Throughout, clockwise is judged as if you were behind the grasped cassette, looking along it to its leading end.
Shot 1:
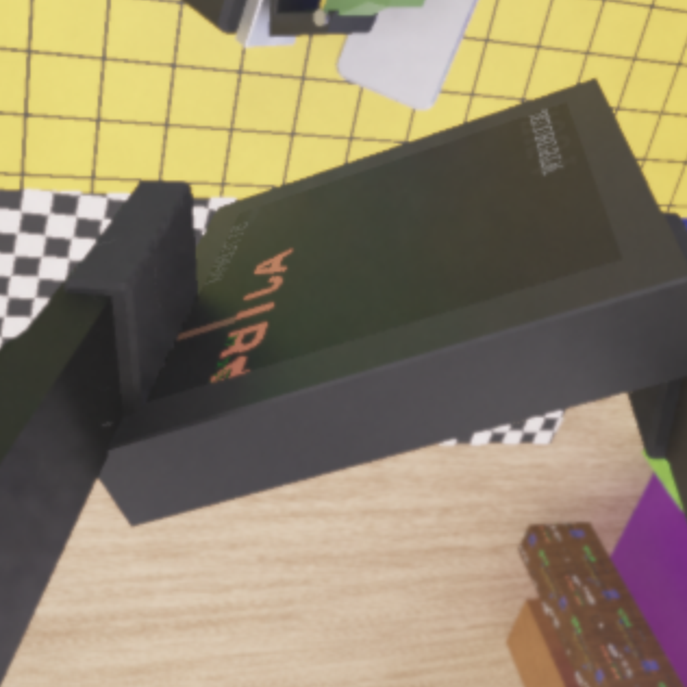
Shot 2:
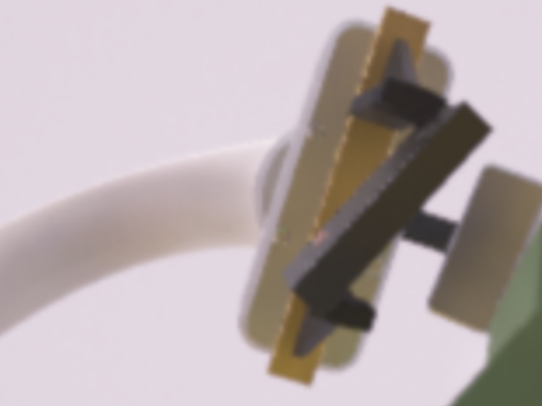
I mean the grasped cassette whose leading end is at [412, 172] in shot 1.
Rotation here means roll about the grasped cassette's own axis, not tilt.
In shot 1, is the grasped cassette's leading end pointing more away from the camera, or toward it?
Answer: away
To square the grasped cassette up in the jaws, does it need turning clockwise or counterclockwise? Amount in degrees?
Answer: 25 degrees clockwise
